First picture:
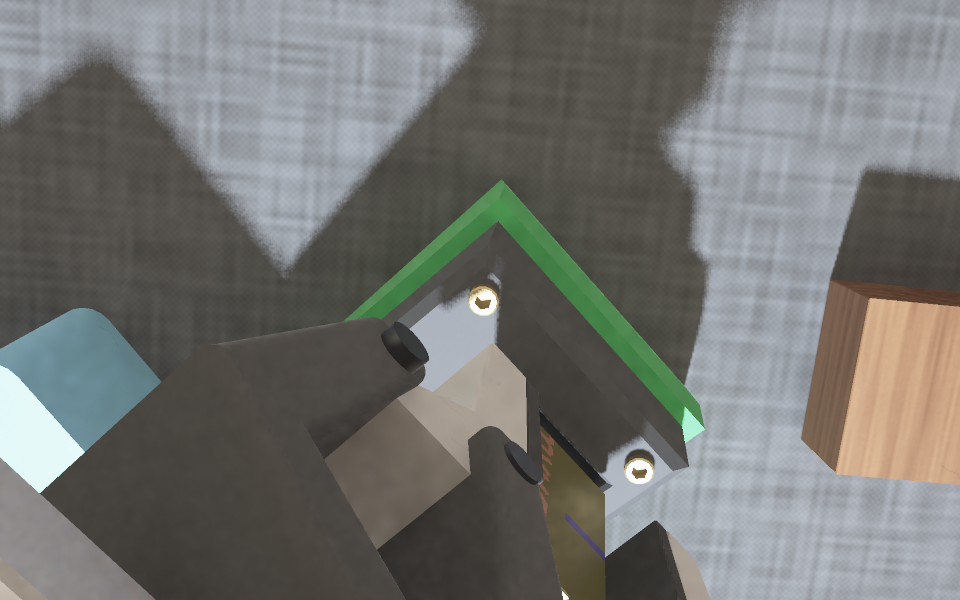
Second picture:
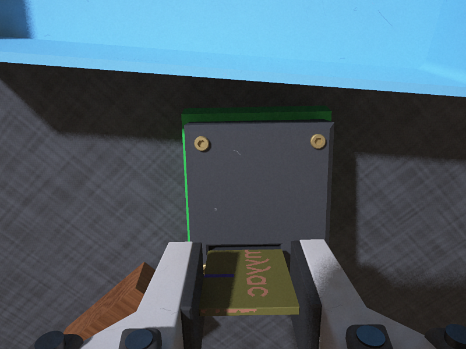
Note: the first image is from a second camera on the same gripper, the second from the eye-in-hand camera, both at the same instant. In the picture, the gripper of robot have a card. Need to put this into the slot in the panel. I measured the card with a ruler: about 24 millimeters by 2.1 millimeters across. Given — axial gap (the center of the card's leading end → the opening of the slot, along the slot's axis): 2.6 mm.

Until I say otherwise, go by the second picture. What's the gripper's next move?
It's lined up and straight, so guide it straight in.

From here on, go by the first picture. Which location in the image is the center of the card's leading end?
(548, 442)

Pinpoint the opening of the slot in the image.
(549, 434)

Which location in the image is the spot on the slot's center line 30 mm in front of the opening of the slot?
(536, 548)

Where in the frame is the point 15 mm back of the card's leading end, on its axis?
(542, 495)

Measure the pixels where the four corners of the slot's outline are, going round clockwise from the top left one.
(491, 383), (503, 374), (606, 484), (594, 493)

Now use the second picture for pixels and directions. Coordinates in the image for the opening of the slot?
(244, 249)

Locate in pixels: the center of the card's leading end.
(244, 252)

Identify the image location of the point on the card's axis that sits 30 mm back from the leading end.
(248, 307)

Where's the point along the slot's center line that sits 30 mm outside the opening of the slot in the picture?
(248, 301)

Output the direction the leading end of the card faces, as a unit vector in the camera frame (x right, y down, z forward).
[0.00, -0.23, 0.97]

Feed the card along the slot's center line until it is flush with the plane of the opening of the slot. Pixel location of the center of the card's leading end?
(244, 249)

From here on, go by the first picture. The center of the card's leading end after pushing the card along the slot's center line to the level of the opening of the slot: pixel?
(549, 434)
